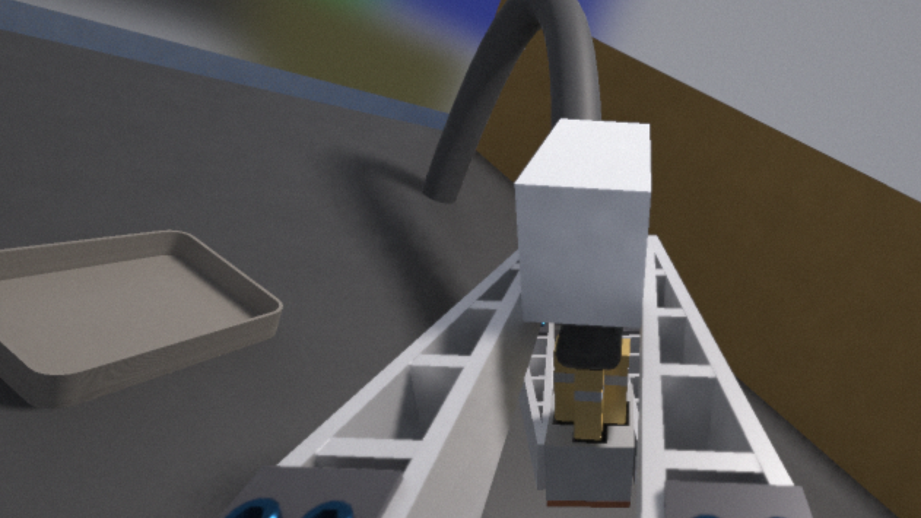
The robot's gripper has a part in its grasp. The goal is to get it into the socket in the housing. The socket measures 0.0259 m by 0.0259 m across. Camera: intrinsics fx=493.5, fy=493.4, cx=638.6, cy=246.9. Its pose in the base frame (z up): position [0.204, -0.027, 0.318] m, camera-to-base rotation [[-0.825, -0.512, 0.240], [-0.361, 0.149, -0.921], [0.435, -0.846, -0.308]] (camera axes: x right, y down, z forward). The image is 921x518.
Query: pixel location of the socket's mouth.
[592, 412]
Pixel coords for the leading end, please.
[591, 413]
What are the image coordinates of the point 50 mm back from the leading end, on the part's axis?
[593, 283]
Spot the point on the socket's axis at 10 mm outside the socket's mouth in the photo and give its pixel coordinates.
[592, 390]
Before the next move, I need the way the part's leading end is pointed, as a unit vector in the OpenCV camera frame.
[-0.06, 0.89, 0.45]
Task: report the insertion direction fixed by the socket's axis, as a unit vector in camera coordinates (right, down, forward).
[-0.06, 0.89, 0.45]
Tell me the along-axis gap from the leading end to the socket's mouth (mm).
4.6 mm
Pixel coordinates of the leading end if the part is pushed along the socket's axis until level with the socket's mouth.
[591, 423]
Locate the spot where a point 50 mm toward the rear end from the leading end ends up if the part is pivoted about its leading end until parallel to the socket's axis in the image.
[593, 283]
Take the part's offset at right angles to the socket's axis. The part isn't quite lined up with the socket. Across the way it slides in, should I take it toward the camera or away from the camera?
away
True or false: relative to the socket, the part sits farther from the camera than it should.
False
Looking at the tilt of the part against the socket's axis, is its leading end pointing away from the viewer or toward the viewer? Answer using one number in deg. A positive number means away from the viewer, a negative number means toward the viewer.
0
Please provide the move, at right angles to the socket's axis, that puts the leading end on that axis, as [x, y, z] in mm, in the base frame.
[2.2, -4.1, 0.5]
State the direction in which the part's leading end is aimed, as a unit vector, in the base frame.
[-0.30, -0.26, -0.92]
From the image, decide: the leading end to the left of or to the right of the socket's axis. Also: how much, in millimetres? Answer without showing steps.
Left, 0.2 mm
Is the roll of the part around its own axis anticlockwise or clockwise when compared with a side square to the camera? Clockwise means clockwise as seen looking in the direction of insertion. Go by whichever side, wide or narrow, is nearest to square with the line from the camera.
Clockwise
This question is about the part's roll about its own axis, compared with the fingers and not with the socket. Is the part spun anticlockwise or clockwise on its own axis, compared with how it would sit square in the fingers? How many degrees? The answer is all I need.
0°
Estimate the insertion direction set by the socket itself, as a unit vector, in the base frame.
[-0.30, -0.26, -0.92]
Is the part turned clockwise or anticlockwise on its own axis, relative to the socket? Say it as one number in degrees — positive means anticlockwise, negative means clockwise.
-2
